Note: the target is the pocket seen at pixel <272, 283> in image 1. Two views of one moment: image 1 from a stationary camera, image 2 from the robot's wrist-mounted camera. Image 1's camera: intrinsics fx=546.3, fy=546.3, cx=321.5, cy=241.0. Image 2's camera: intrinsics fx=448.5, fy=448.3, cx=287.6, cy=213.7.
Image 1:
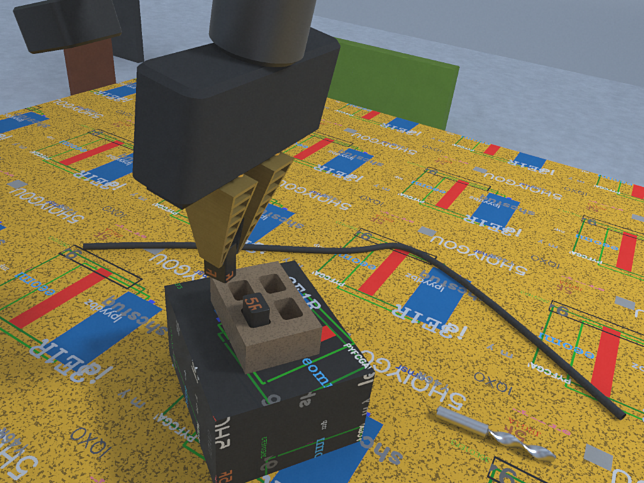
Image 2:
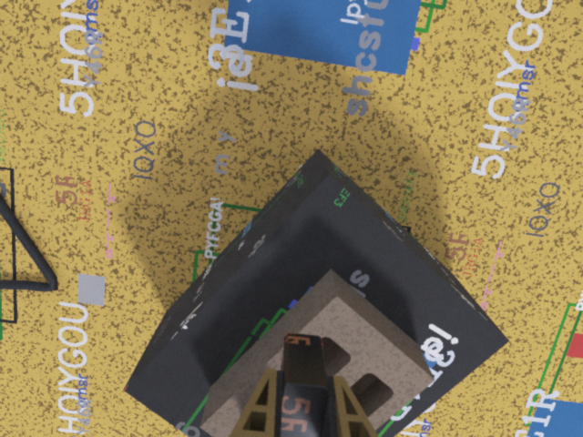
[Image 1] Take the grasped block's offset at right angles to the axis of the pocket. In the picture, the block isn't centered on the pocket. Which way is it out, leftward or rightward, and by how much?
Leftward, 33.6 mm
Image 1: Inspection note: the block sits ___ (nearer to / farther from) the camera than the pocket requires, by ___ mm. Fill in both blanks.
Nearer to, 8.6 mm
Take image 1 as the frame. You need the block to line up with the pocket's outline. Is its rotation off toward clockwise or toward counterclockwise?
It's off toward counterclockwise.
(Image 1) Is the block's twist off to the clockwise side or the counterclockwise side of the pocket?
counterclockwise
